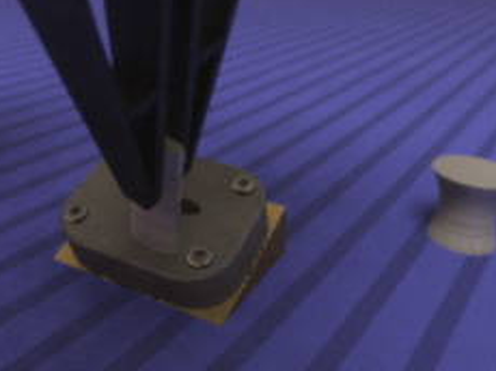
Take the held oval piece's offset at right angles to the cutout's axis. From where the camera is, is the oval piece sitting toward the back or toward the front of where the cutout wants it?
front

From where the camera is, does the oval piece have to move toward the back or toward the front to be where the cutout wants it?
back

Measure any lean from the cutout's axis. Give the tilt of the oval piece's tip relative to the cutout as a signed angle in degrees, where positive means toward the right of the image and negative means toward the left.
-13.1°

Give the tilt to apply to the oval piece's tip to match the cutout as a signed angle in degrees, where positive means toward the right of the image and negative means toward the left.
+13.1°

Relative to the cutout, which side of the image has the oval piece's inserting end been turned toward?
Left

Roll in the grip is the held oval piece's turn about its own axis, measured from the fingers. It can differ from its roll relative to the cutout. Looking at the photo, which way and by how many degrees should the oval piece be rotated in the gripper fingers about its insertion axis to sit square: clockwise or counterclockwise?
clockwise, 8.1°

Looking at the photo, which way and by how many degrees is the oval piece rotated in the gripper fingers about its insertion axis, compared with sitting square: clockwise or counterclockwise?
counterclockwise, 8.1°

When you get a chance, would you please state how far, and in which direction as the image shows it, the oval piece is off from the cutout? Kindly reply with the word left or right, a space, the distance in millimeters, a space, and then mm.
left 6.6 mm
